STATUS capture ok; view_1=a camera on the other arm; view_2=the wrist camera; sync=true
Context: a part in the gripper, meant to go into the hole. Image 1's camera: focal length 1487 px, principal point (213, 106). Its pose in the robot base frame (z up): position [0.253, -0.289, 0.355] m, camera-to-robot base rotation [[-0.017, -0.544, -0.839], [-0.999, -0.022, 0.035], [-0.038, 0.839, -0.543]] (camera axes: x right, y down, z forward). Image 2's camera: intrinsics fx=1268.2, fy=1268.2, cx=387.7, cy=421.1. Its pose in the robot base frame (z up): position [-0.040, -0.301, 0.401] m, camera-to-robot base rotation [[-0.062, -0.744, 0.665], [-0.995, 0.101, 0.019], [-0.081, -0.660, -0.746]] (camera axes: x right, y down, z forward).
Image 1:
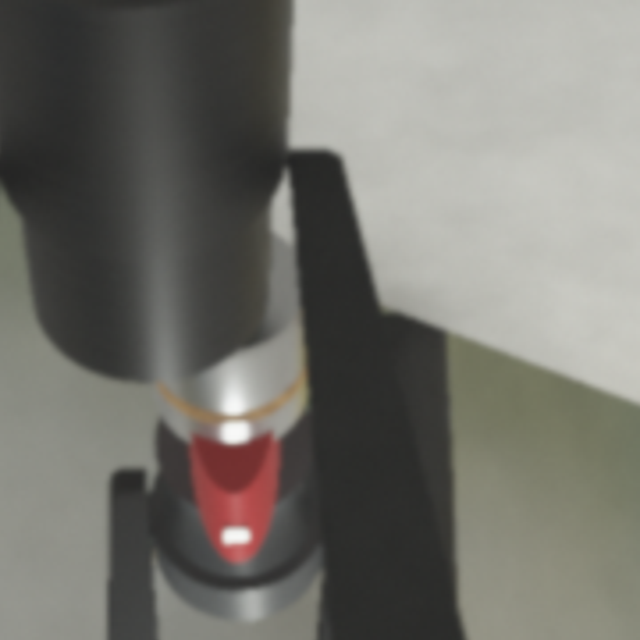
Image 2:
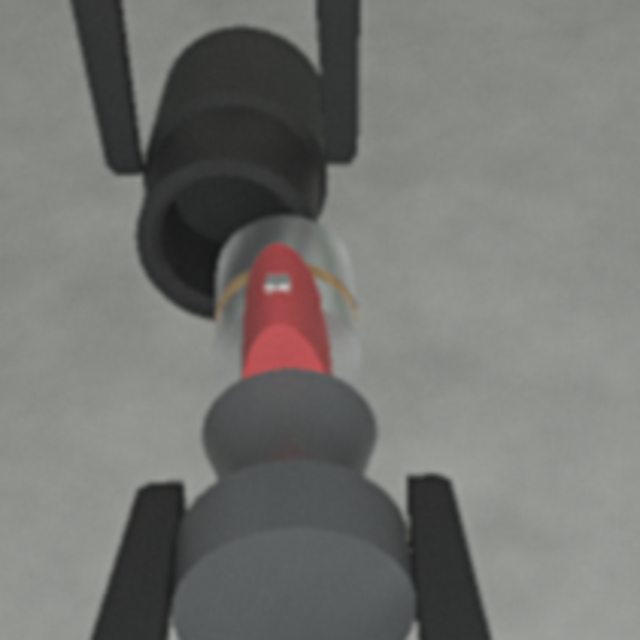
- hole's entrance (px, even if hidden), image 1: (151, 284)
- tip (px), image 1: (224, 282)
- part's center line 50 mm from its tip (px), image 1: (237, 485)
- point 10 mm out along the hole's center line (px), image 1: (154, 339)
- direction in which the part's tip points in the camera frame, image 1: [-0.04, -0.66, -0.75]
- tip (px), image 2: (285, 270)
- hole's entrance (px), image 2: (227, 244)
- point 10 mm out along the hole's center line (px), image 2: (223, 277)
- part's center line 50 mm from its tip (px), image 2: (292, 510)
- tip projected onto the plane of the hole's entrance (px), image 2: (285, 259)
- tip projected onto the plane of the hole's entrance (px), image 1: (224, 262)
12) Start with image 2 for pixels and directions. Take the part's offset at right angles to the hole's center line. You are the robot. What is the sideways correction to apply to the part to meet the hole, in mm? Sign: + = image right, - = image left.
-9 mm
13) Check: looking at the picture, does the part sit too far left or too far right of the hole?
Too far right
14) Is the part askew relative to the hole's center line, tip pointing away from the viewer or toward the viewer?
toward
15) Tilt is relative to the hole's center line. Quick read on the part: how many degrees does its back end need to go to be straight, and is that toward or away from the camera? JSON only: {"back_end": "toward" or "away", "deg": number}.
{"back_end": "toward", "deg": 4}
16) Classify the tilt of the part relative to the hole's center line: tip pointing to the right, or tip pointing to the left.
left
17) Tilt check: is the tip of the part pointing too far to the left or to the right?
left
